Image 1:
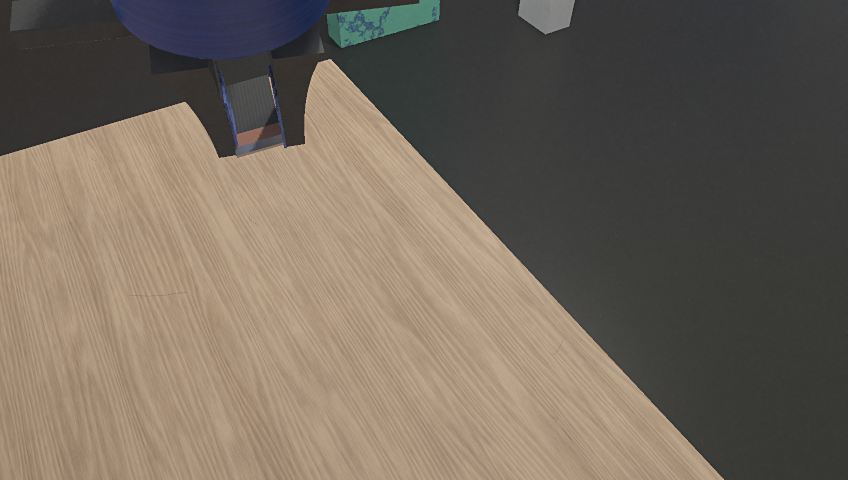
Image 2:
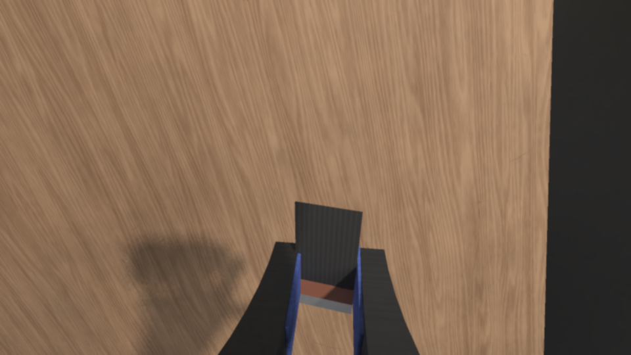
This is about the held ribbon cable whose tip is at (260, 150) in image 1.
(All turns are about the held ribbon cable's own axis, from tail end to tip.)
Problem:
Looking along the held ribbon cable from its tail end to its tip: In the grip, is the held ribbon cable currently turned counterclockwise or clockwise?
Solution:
clockwise
